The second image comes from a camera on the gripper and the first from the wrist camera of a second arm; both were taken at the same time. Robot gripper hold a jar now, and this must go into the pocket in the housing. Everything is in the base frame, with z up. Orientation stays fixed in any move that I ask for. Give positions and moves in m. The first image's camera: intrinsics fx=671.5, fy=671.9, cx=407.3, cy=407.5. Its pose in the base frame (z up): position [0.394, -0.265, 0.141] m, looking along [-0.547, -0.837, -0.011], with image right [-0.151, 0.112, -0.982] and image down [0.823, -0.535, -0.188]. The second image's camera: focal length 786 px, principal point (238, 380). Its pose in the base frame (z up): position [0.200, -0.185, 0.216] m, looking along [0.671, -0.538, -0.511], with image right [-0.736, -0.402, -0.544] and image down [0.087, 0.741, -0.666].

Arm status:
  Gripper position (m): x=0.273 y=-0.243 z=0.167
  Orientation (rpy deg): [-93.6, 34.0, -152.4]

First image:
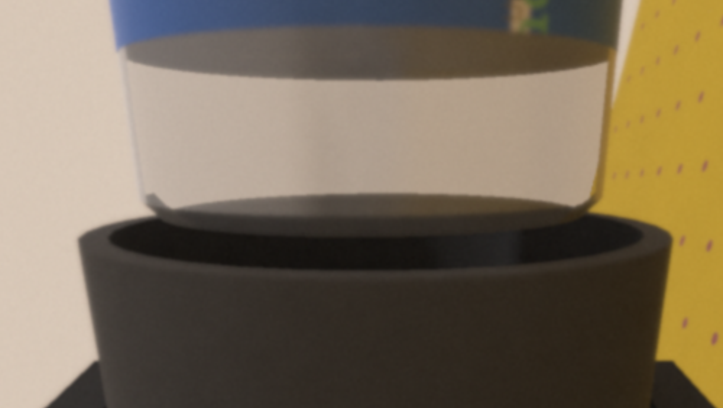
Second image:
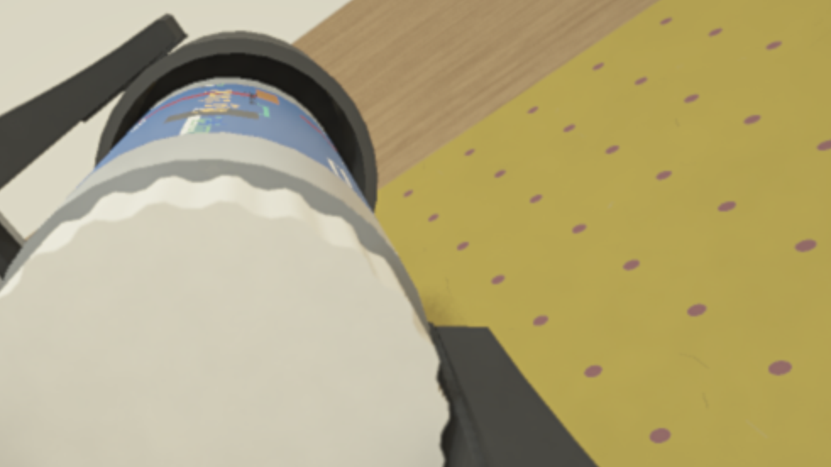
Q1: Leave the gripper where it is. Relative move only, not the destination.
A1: x=0.000 y=0.000 z=0.000

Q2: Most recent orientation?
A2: [-93.6, 34.0, -152.4]

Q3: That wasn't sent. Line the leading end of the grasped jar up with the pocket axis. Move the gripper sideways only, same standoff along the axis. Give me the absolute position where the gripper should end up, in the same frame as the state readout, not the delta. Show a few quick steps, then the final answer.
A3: Now at x=0.273 y=-0.243 z=0.167
Move by x=-0.001 y=-0.001 z=0.000
x: 0.273 - 0.001 = 0.272
y: -0.243 - 0.001 = -0.244
z: 0.167 + 0.000 = 0.167
=> x=0.272 y=-0.244 z=0.167
